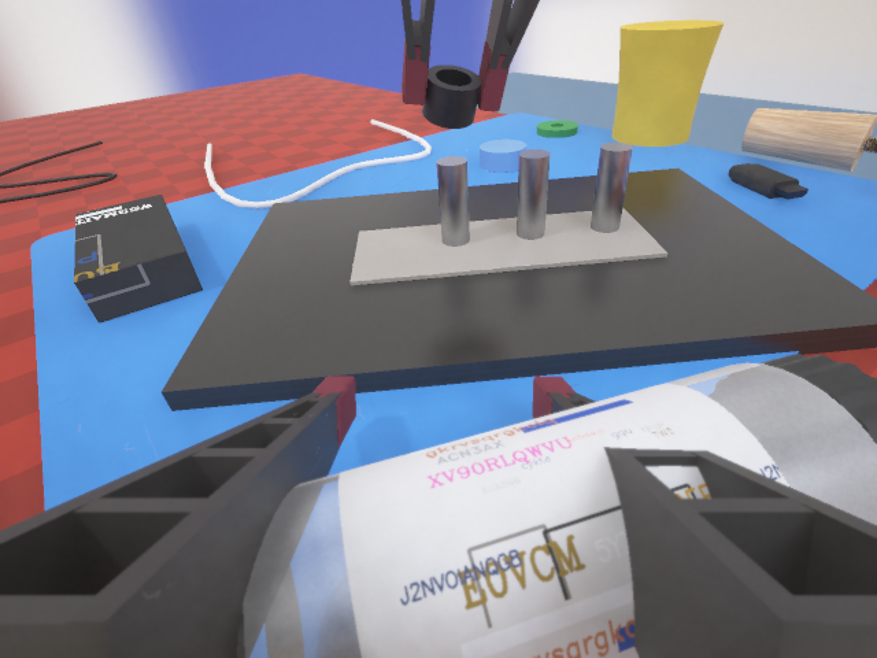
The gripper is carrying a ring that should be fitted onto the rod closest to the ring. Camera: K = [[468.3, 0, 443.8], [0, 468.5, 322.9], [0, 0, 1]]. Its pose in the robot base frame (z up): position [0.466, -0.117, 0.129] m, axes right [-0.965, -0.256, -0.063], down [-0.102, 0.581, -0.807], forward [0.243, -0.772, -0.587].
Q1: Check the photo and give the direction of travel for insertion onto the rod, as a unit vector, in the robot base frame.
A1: [0.00, 0.00, -1.00]
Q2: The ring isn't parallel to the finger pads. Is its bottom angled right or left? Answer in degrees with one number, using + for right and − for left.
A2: 0
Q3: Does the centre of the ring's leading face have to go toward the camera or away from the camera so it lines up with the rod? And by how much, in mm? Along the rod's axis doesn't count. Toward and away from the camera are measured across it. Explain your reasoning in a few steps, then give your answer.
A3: Bottom at (448, 115), rod at (451, 160)
Gap along the axis ≈ 18.4 mm
Pushed straight on, it lands at (450, 159)
Its miss has a component of 1.6 px away from the camera
Scale that way ≈ 0.69 px/mm
Offset = 1.6 / 0.69 = 2.3 mm
=> toward, 2.3 mm
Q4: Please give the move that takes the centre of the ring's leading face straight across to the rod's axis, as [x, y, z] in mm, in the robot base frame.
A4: [-1.1, 2.1, 0.0]
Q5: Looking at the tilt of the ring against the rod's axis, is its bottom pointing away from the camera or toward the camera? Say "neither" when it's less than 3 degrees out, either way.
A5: away
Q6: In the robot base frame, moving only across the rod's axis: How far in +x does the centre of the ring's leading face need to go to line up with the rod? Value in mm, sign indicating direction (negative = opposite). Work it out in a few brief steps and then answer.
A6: Move right ≈ 0.5 mm, along [-0.97, -0.26, 0.00]
Move away from the camera ≈ -2.3 mm, along [0.26, -0.97, 0.00]
x: 0.5 × -0.97 + -2.3 × 0.26 = -1.1 mm
=> -1.1
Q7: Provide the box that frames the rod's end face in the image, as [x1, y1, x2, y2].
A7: [436, 156, 467, 165]
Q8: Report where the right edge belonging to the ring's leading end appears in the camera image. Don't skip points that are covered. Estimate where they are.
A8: (473, 118)
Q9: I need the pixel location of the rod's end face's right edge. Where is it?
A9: (467, 159)
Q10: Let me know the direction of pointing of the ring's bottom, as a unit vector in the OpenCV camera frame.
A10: [-0.14, 0.63, 0.77]
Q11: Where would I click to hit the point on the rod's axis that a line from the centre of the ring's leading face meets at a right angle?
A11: (449, 116)
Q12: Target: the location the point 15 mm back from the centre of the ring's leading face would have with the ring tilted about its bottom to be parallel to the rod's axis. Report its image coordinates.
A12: (446, 76)
